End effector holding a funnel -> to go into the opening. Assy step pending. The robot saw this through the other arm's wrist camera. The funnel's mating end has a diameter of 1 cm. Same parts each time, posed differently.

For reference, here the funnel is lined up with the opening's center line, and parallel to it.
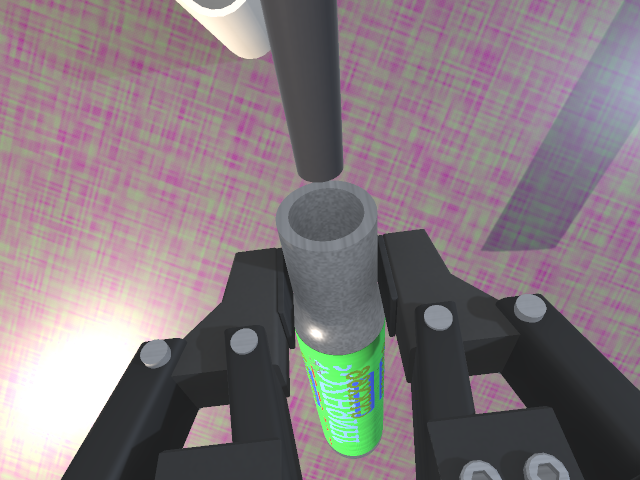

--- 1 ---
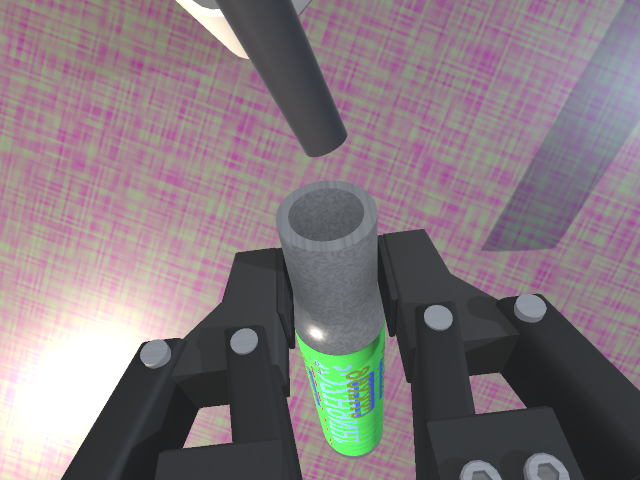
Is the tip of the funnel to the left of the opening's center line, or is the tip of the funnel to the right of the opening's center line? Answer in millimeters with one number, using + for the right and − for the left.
1.5
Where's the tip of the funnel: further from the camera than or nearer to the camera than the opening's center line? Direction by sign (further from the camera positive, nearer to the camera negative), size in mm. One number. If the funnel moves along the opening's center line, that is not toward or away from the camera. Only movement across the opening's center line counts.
3.6

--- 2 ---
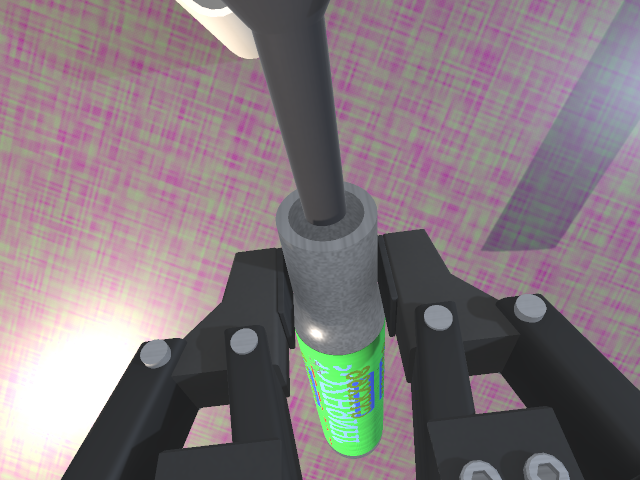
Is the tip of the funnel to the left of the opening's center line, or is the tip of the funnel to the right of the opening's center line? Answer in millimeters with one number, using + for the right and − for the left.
0.0
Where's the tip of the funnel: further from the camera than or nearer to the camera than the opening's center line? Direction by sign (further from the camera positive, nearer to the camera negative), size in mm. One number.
-0.2

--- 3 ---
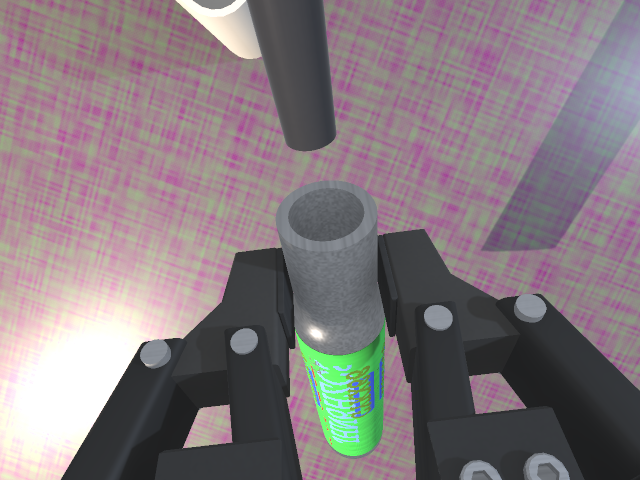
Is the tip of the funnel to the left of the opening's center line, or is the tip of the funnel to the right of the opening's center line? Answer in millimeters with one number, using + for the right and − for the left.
-0.9
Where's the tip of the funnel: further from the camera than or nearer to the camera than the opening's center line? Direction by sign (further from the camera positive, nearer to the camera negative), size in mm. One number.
-2.1

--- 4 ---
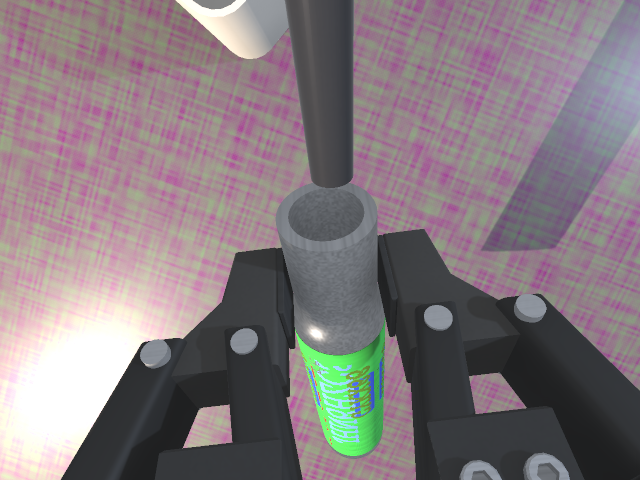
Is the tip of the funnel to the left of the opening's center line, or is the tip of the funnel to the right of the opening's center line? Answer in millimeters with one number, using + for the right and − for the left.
1.9
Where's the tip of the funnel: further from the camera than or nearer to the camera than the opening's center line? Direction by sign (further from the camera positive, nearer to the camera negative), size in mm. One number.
4.7

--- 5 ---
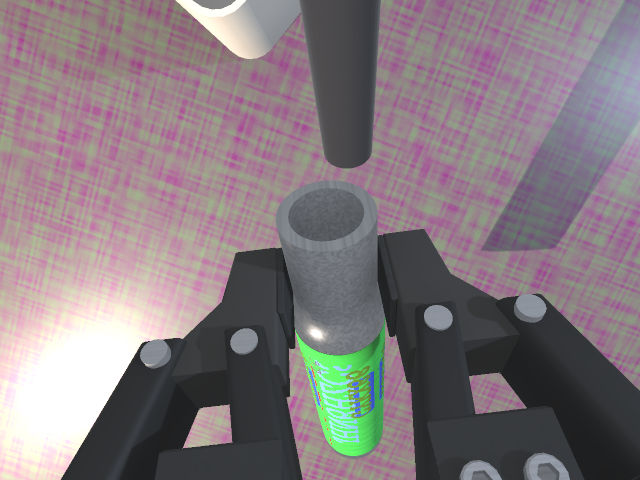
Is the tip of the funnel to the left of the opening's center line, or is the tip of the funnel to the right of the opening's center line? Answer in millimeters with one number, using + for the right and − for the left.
4.9
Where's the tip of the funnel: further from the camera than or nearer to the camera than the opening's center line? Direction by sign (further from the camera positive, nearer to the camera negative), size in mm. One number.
0.4

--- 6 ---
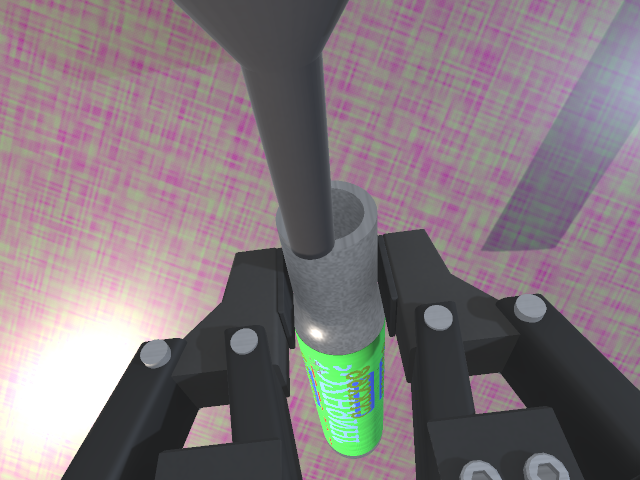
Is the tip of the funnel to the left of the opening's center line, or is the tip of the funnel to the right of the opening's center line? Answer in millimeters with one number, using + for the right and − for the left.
-3.2
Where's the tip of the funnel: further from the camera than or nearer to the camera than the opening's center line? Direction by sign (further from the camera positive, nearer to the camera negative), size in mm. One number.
-7.2

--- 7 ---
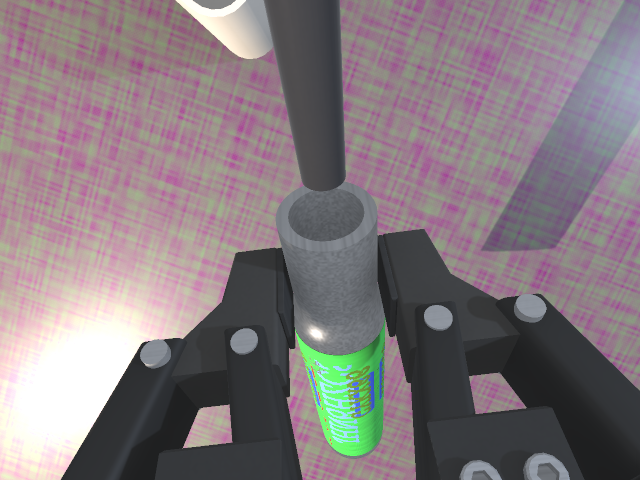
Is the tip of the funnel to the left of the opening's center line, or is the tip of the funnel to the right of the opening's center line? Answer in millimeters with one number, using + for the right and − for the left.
0.4
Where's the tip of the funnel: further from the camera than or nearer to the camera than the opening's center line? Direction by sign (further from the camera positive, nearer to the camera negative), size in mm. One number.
1.5
